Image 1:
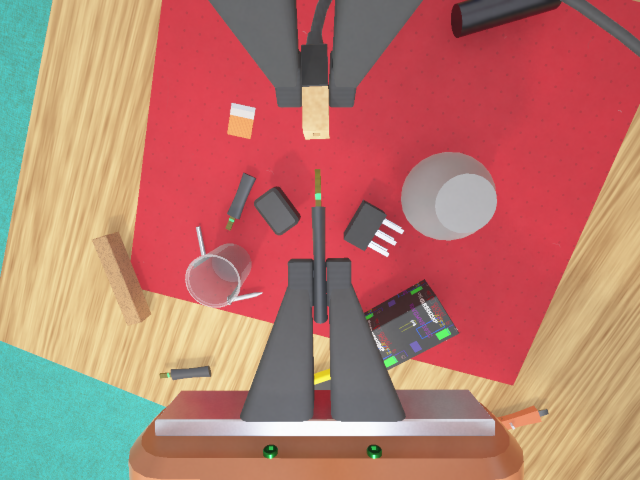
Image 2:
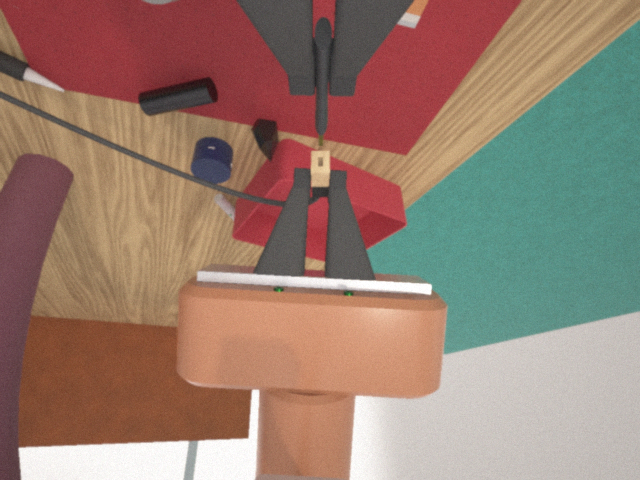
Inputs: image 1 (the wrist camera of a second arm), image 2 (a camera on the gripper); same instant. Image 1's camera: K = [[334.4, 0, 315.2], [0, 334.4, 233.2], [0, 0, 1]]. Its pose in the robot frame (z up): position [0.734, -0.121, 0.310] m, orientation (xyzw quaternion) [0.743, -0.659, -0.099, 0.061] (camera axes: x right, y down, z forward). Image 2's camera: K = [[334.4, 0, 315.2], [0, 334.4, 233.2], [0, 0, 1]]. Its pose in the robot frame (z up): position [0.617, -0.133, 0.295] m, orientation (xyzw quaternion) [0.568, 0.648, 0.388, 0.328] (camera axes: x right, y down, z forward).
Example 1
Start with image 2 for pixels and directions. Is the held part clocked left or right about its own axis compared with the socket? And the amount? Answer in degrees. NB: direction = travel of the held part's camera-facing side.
left, 1.0°

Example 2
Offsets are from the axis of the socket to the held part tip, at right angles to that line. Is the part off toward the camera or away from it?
away

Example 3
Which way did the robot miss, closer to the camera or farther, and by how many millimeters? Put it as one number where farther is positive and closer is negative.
+3.4 mm

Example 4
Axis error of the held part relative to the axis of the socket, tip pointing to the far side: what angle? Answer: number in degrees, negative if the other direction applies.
0.0
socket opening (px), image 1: (316, 135)
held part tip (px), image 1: (317, 169)
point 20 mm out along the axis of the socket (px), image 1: (317, 191)
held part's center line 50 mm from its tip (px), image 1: (320, 303)
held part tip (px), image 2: (320, 141)
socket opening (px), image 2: (320, 161)
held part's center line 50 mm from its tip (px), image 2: (322, 48)
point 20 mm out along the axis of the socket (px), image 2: (321, 137)
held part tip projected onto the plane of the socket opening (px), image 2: (320, 155)
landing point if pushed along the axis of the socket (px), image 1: (317, 137)
